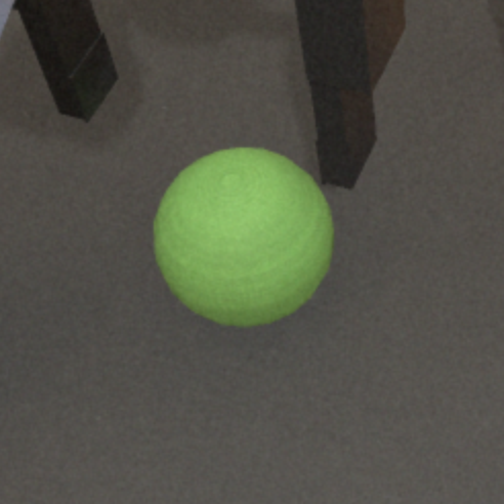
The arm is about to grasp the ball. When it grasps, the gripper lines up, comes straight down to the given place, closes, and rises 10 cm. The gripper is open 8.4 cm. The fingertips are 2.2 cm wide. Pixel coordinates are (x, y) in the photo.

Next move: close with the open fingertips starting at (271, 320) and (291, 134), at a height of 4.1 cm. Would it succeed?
Yes.
